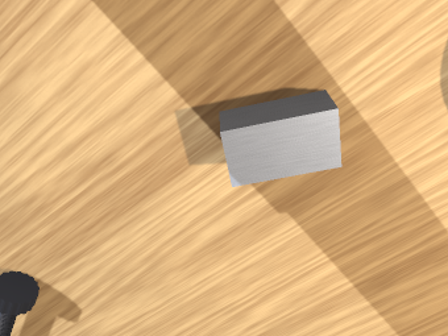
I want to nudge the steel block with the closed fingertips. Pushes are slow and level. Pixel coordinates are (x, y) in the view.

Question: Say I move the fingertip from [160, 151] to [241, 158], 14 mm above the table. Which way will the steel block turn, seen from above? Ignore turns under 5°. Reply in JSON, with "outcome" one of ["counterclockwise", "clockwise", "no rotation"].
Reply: {"outcome": "counterclockwise"}
